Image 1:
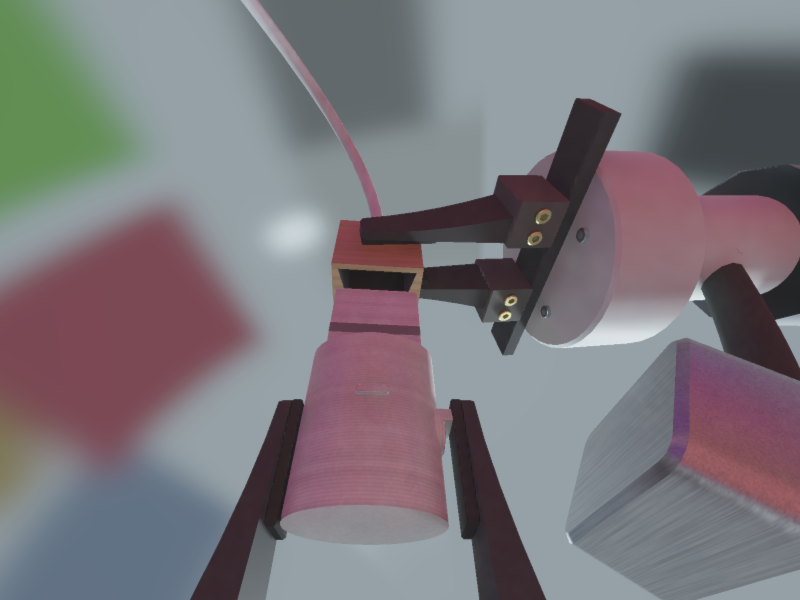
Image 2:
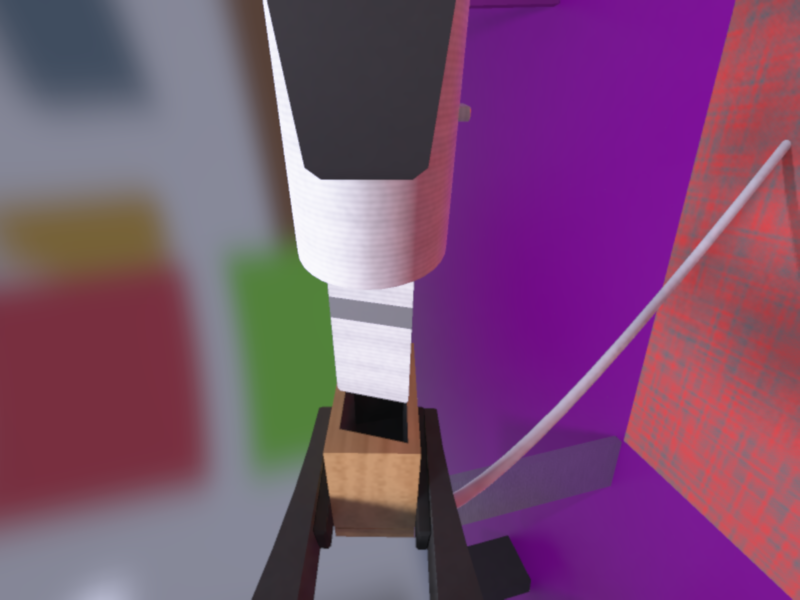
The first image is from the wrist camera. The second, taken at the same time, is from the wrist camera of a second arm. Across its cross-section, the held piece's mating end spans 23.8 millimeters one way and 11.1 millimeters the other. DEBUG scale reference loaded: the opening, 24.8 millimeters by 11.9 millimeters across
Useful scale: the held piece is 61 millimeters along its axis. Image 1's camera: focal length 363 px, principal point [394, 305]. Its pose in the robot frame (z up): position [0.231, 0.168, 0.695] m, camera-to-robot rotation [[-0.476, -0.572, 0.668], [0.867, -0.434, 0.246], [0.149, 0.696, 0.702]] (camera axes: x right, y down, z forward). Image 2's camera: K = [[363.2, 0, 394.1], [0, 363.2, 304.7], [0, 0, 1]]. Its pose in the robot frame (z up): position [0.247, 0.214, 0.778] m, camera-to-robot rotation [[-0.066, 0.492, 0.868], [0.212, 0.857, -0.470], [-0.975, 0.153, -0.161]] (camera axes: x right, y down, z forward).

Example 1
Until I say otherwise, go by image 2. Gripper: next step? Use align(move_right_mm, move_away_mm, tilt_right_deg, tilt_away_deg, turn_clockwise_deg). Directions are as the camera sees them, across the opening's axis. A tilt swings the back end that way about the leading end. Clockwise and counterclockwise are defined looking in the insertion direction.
align(0.0, 0.1, 0, 0, 0)

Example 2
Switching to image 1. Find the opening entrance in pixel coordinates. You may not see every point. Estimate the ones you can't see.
[376, 285]

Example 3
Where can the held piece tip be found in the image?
[376, 303]

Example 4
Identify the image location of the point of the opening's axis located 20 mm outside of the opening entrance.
[374, 330]

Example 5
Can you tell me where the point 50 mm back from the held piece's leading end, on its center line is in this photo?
[368, 466]

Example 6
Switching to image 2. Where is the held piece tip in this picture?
[375, 354]

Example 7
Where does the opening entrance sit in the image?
[376, 388]

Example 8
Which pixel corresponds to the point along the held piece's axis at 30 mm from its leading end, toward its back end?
[372, 186]

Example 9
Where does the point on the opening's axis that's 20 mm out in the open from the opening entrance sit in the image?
[374, 301]

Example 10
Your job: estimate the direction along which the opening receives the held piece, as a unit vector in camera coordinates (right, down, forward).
[-0.01, 0.84, 0.54]

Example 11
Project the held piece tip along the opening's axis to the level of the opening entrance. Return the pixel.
[376, 389]

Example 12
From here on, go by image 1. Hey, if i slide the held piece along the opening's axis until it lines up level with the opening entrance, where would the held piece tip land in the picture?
[377, 285]
